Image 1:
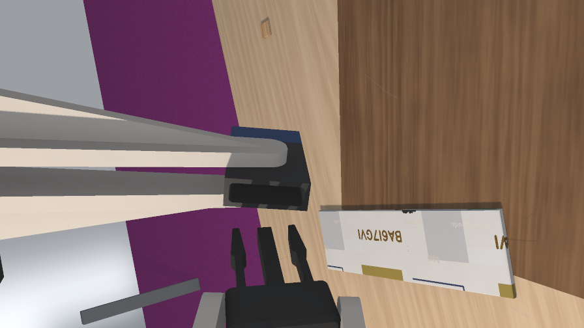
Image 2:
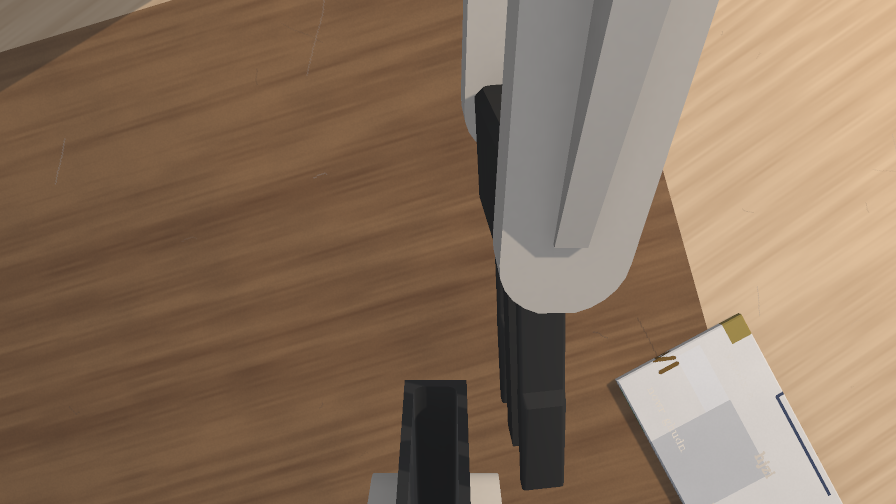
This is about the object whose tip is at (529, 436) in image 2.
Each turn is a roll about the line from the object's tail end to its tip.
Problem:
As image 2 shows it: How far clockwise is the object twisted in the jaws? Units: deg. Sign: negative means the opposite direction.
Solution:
-0.5
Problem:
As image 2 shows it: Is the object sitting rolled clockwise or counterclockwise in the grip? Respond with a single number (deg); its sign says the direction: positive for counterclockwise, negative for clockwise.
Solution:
0.5
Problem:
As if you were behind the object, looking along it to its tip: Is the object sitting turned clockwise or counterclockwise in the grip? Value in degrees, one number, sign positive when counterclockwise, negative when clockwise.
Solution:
0.5
